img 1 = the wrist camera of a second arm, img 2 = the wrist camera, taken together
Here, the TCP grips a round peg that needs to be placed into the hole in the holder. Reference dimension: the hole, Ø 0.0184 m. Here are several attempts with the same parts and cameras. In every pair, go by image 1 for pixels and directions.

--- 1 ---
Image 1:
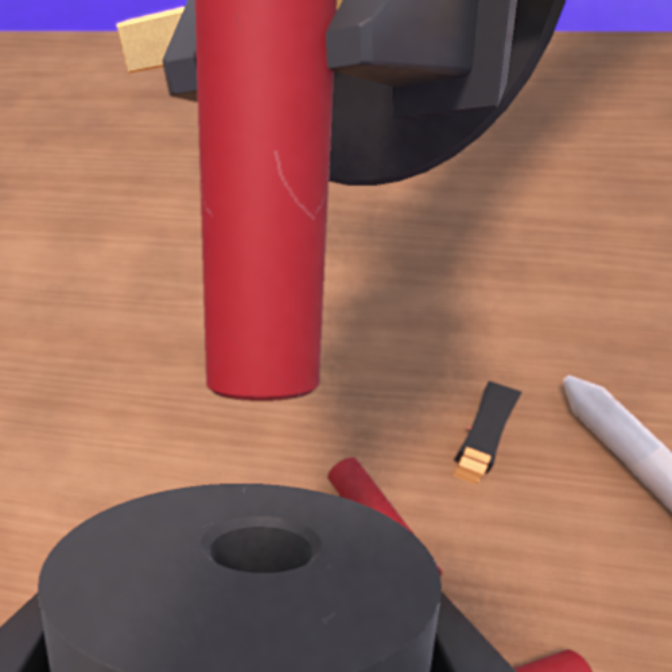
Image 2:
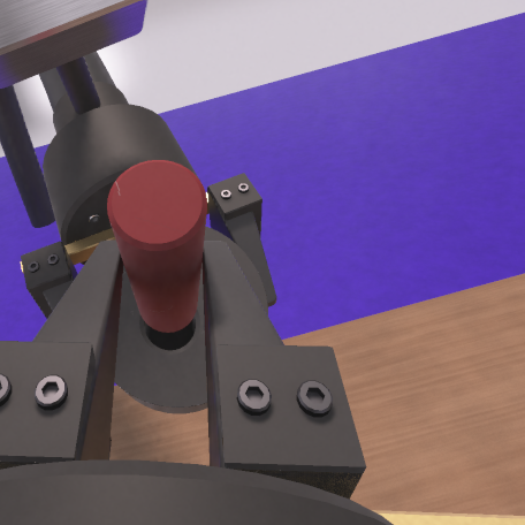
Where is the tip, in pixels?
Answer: (262, 389)
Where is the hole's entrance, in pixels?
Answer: (261, 541)

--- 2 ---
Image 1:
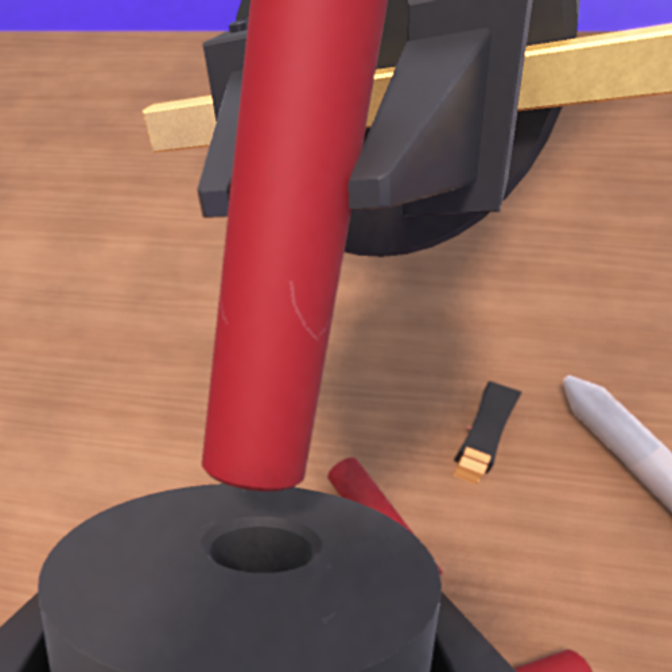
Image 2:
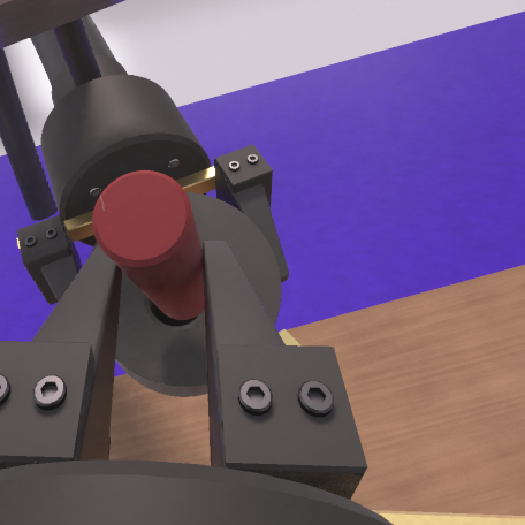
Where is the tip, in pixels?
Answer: (252, 474)
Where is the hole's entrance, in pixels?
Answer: (261, 541)

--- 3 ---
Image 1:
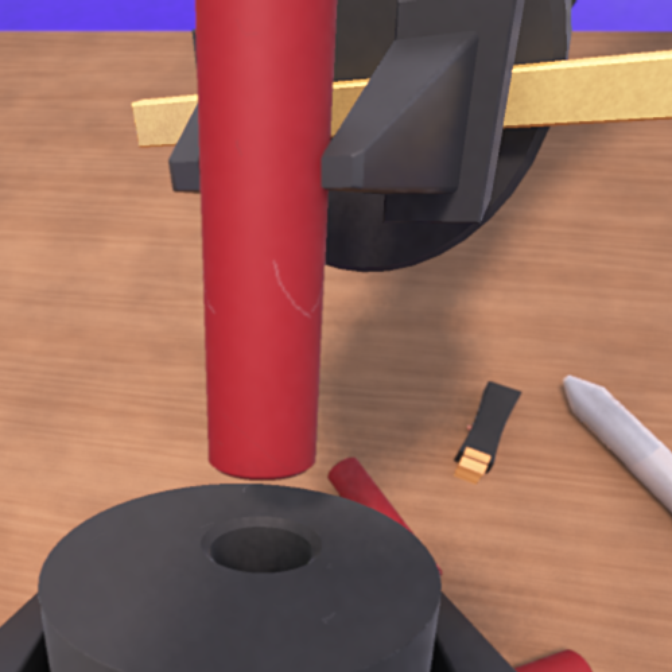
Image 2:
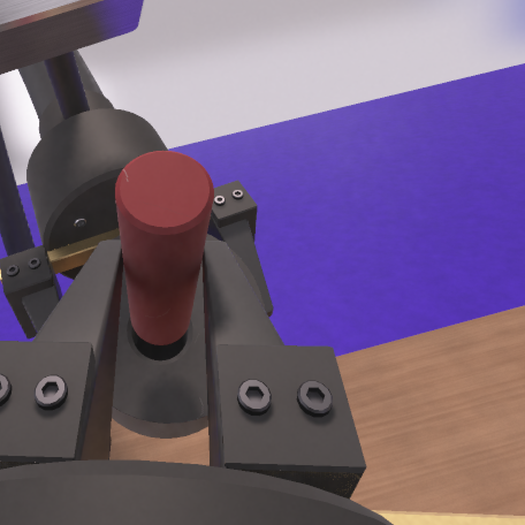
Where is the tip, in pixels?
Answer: (261, 463)
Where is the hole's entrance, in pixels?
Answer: (261, 541)

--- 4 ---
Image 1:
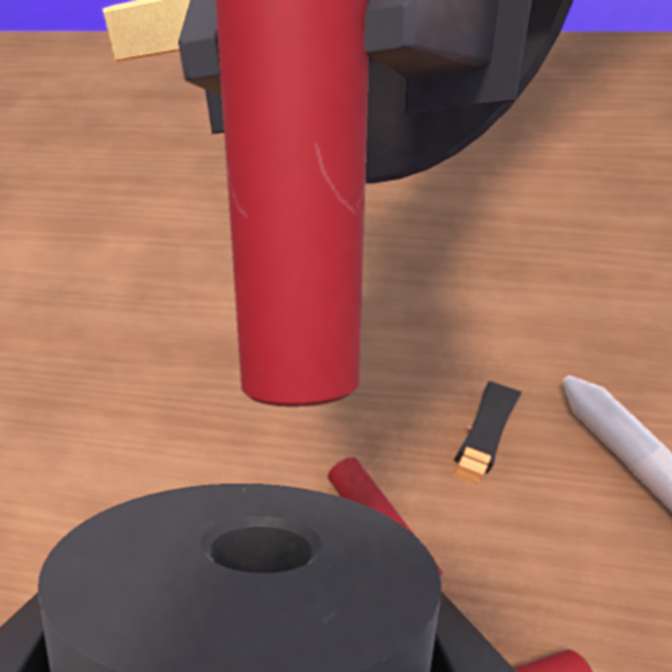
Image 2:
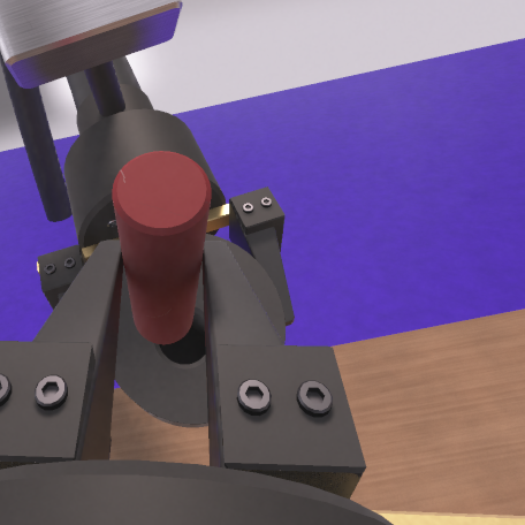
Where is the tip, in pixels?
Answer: (299, 390)
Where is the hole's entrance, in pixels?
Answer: (261, 541)

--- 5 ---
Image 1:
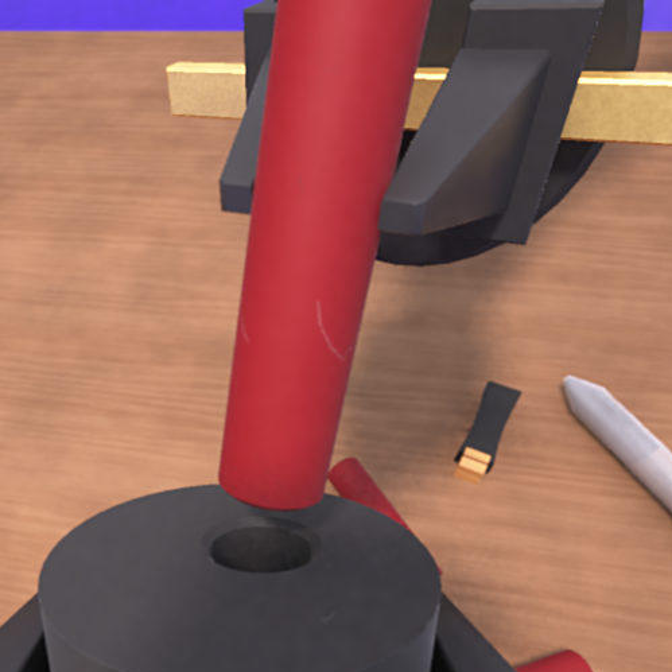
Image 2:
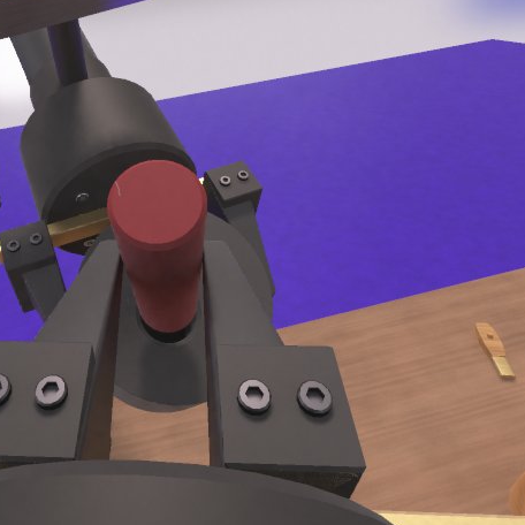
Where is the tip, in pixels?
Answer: (269, 488)
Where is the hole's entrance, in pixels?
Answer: (261, 541)

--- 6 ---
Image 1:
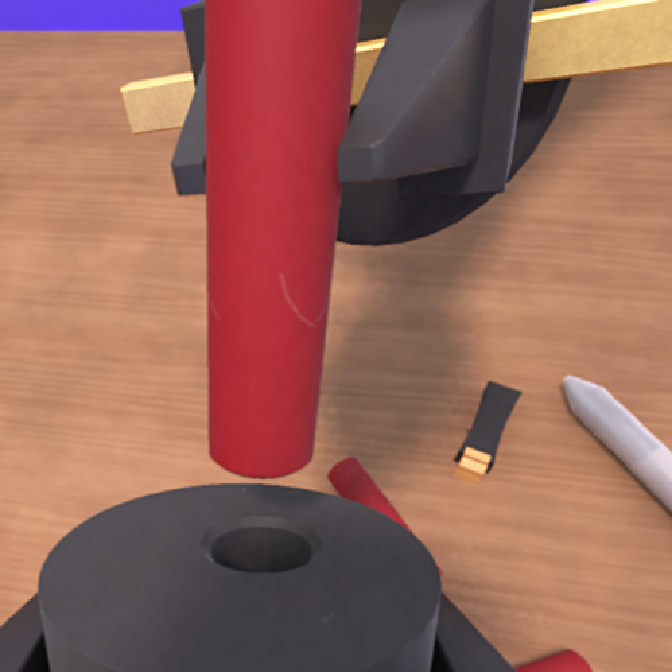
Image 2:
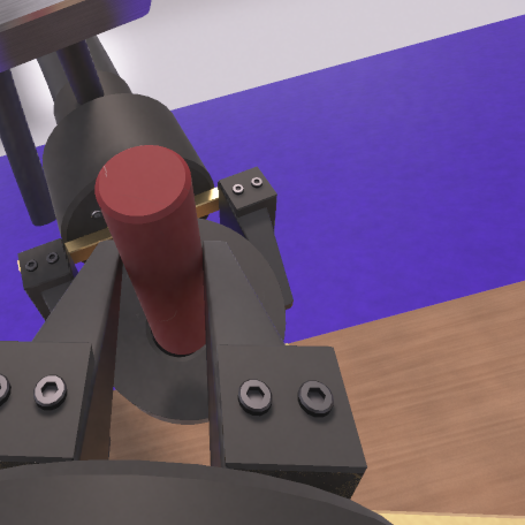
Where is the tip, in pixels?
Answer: (260, 454)
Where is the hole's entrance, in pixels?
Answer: (261, 541)
